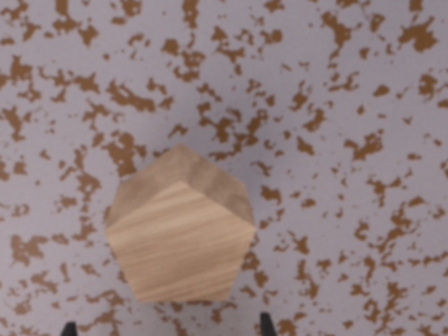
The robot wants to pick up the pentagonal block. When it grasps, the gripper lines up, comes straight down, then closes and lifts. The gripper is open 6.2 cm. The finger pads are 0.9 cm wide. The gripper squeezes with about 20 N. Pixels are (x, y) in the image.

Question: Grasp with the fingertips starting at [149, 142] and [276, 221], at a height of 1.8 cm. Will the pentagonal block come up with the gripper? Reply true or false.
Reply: true
